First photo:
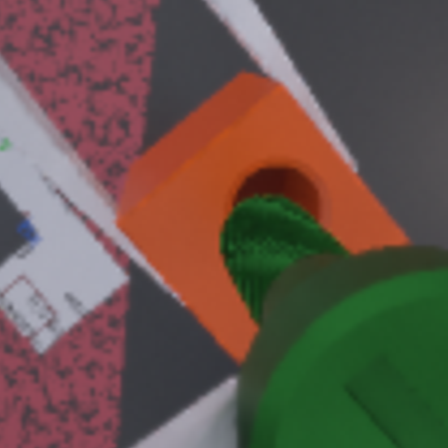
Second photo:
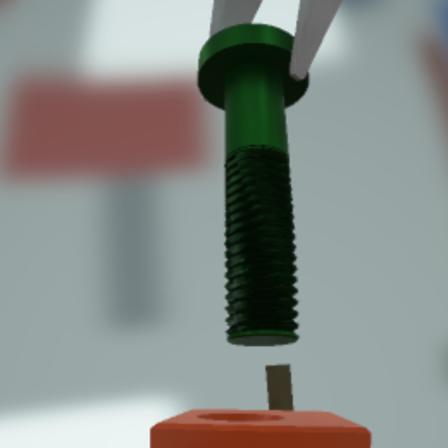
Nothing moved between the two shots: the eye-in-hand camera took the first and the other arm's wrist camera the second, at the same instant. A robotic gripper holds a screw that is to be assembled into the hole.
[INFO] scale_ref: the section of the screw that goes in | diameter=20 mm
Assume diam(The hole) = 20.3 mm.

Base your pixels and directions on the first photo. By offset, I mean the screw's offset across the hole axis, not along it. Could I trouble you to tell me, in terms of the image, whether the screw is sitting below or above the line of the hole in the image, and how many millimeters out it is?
Below, 3 mm

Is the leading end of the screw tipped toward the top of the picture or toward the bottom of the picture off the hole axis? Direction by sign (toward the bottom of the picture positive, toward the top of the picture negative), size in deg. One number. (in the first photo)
-1

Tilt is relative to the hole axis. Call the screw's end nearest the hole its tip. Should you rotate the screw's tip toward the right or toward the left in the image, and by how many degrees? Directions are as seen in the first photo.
Toward the right, 3°

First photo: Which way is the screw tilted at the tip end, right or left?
Left

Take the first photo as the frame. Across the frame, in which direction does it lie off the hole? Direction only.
left

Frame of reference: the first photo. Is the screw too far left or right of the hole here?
left
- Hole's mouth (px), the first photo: [278, 211]
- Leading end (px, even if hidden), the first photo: [265, 241]
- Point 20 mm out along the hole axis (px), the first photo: [289, 226]
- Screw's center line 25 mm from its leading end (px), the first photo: [288, 269]
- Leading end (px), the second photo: [262, 341]
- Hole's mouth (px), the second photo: [240, 416]
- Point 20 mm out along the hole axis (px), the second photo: [241, 342]
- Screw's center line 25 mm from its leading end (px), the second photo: [260, 253]
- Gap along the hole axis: 20 mm
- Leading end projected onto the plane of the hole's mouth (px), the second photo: [261, 417]
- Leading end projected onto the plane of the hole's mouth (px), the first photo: [256, 223]
